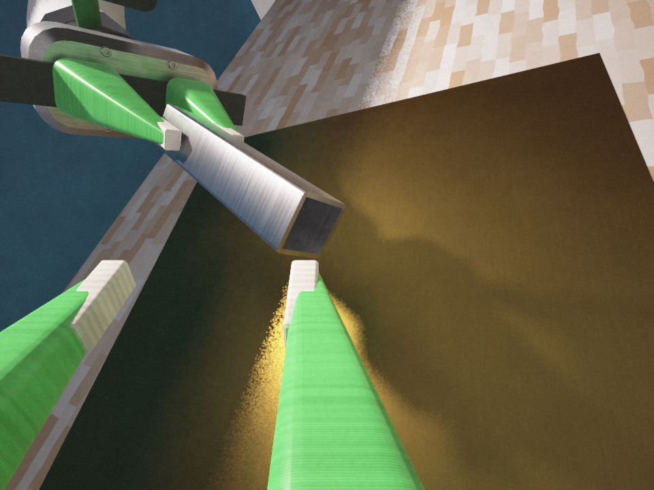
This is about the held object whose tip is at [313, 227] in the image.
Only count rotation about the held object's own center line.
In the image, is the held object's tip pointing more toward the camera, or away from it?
toward

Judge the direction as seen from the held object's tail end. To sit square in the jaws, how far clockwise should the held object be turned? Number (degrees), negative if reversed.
16

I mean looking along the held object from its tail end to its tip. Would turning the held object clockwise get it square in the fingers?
yes

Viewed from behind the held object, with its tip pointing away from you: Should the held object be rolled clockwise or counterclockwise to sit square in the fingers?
clockwise
